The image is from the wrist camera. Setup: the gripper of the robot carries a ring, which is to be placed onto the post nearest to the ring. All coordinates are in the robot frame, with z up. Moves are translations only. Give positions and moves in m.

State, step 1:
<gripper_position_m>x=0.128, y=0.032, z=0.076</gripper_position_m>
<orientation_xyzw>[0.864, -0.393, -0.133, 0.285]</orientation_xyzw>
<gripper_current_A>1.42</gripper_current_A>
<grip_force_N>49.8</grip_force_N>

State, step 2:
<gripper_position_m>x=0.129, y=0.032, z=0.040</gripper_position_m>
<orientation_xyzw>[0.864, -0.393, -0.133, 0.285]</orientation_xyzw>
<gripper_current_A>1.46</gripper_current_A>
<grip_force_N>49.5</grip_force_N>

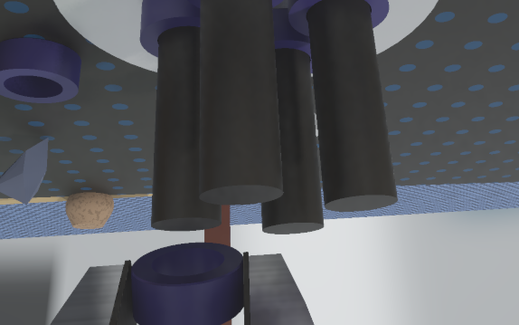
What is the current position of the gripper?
x=0.129, y=0.032, z=0.040
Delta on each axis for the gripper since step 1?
x=0.001, y=0.000, z=-0.036
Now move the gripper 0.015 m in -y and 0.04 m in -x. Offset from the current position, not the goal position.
x=-0.040, y=-0.015, z=0.000
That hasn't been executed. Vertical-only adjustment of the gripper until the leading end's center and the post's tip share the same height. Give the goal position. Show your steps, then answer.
Now at x=0.129, y=0.032, z=0.040
Move by x=0.000, y=0.000, z=-0.007
x: 0.129 + 0.000 = 0.129
y: 0.032 + 0.000 = 0.032
z: 0.040 - 0.007 = 0.033
Answer: x=0.129, y=0.032, z=0.033
